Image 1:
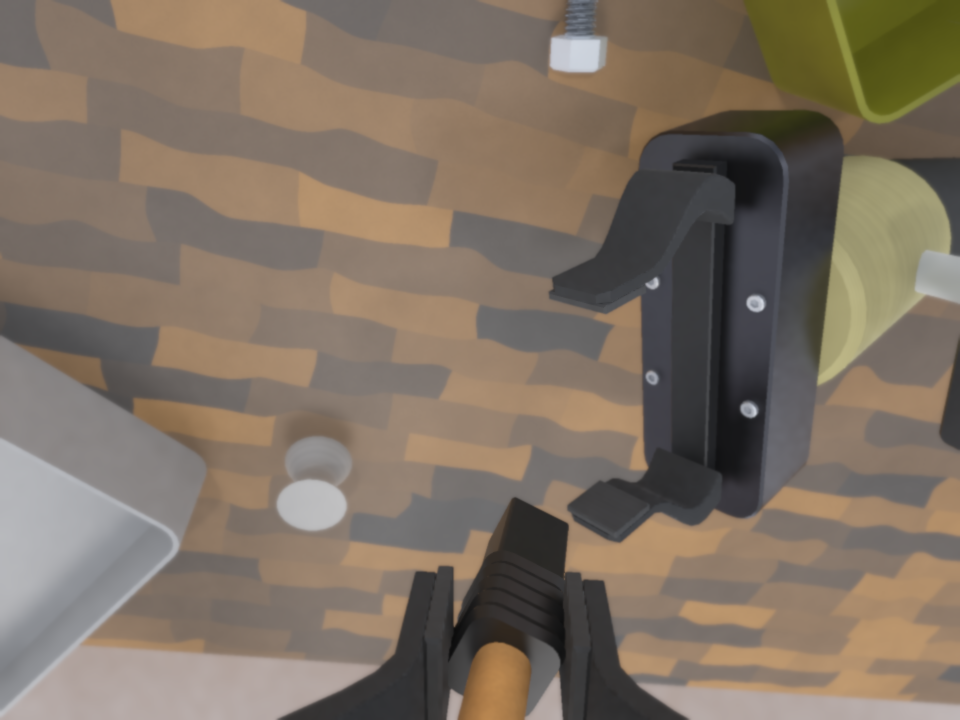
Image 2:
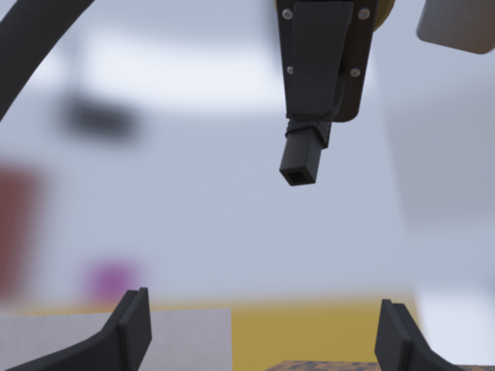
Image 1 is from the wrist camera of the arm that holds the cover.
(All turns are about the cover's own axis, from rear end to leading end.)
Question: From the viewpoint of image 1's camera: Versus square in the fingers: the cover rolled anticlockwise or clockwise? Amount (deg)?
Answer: Clockwise, 24°
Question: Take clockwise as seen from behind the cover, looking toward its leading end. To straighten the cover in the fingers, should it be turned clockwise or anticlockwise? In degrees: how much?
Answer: Anticlockwise, 24°
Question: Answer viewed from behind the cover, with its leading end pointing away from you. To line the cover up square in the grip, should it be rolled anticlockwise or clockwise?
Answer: Anticlockwise
